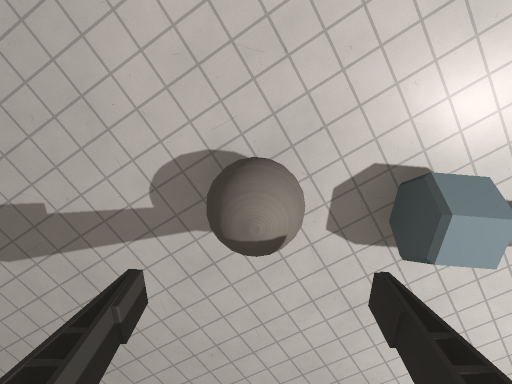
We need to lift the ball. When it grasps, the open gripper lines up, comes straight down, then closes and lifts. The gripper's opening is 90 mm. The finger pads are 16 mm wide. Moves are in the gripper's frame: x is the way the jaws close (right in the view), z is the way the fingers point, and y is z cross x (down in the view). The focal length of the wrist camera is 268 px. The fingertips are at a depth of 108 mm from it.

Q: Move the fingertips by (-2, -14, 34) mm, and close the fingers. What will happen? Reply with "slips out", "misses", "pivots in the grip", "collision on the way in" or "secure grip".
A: slips out

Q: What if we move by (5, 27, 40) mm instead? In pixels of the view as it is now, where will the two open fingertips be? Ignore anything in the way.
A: (189, 277) and (345, 279)

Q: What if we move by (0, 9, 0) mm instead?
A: (149, 303) and (367, 306)
